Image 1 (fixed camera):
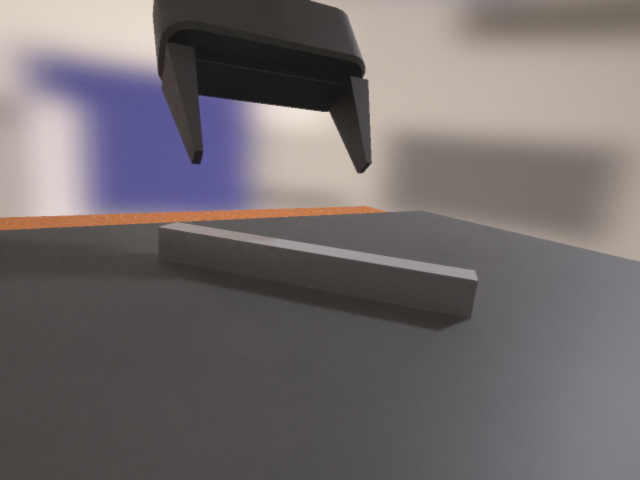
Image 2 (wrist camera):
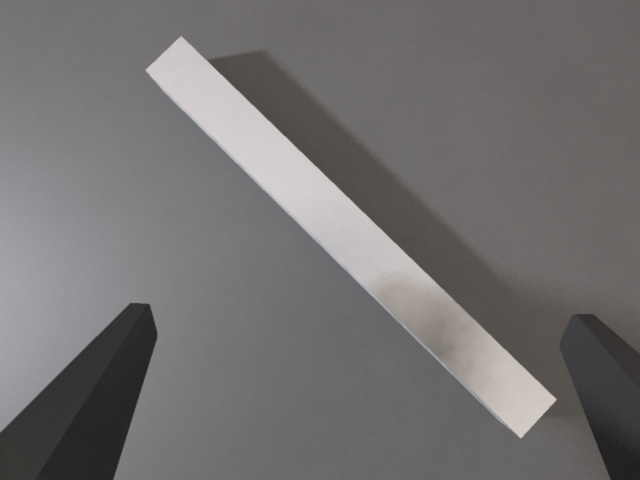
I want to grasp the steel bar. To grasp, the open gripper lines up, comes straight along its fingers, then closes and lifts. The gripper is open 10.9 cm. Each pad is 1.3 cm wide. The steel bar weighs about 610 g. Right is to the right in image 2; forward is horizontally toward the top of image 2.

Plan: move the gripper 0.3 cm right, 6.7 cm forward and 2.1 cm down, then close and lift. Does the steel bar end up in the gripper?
No

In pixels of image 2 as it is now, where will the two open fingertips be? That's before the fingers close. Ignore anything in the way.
[192, 104] and [530, 111]
